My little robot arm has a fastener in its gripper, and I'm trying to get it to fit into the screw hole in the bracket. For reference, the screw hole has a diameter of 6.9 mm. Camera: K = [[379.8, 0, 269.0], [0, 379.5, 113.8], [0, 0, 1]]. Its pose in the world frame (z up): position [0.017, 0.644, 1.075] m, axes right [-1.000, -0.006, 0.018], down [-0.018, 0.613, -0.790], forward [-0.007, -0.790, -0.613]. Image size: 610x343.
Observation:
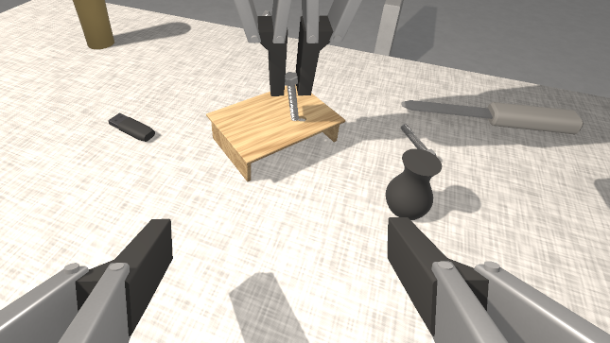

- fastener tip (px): [294, 118]
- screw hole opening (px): [301, 118]
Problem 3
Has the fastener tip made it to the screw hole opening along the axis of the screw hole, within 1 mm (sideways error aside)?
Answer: yes
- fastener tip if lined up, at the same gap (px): [301, 118]
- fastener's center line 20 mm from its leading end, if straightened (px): [296, 96]
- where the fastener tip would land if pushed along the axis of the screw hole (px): [294, 119]
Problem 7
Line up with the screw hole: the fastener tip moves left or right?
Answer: right
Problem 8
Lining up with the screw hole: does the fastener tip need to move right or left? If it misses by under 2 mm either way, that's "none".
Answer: right
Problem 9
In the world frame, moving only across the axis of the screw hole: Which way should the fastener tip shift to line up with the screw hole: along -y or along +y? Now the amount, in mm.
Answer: 0.8 mm -y
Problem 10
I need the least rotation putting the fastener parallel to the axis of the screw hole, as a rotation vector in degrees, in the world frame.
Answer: [1, -8, 0]
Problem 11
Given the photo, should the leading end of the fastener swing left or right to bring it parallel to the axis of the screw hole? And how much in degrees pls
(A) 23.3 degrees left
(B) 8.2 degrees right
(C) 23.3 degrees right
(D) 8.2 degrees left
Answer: D
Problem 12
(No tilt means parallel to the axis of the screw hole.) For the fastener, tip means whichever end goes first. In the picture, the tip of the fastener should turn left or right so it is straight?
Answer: left
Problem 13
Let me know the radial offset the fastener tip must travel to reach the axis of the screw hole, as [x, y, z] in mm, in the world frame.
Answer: [-5.2, -0.8, 0.0]
